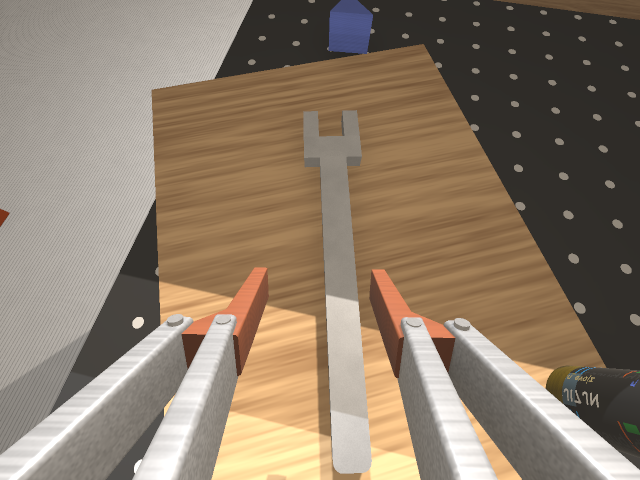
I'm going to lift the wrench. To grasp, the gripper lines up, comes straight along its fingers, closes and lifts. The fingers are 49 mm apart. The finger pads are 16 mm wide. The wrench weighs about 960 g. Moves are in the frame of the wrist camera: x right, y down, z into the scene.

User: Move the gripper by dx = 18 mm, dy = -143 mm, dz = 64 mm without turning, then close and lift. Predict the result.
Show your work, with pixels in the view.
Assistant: Open fingertips: (310, 67) and (379, 68)
Their height above the table: 90 mm
Way in: clear.
Between the pads: nothing. They close 109 mm to the side of it.
Answer: The fingers miss it, and close on air.

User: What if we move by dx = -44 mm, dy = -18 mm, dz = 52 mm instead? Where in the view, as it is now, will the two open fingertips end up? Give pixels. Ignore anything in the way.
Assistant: (217, 243) and (290, 244)

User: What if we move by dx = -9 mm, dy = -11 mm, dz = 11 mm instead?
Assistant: (254, 258) and (349, 259)
